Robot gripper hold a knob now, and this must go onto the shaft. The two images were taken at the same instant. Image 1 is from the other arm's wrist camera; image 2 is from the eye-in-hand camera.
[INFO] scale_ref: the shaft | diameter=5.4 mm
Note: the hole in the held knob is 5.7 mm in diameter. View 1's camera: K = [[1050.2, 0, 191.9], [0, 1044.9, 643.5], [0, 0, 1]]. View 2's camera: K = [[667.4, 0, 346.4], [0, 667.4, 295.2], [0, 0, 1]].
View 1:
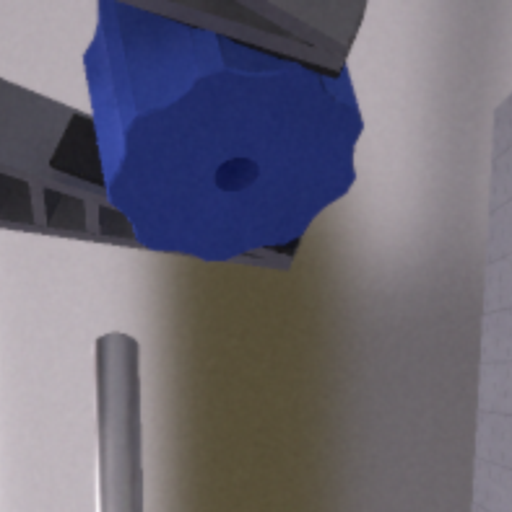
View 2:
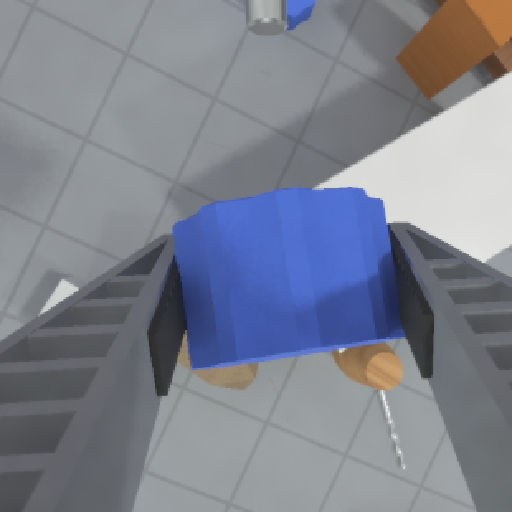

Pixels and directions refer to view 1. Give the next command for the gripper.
Swing the knob's tail end 8° right and 5° closer to the camera, pivoting on its leading end. Shift the knob 15.3 mm left and 1.0 mm closer to the camera. Then push it straight on.
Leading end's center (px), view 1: (236, 174)
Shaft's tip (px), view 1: (115, 342)
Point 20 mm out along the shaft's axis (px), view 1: (112, 195)
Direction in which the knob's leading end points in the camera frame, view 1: [0.17, 0.93, -0.31]
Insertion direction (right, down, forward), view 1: [0.04, 0.97, -0.23]
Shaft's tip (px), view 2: (267, 29)
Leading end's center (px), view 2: (279, 217)
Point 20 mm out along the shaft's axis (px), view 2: (276, 182)
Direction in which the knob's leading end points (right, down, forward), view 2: [-0.16, -0.98, 0.10]
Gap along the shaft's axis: 23.0 mm
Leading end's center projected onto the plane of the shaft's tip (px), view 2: (270, 67)
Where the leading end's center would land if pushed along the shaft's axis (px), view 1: (245, 342)
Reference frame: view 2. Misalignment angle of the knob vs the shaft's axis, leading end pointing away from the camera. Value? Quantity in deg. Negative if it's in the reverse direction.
7
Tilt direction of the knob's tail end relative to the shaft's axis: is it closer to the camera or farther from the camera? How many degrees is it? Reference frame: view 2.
Closer, 7°
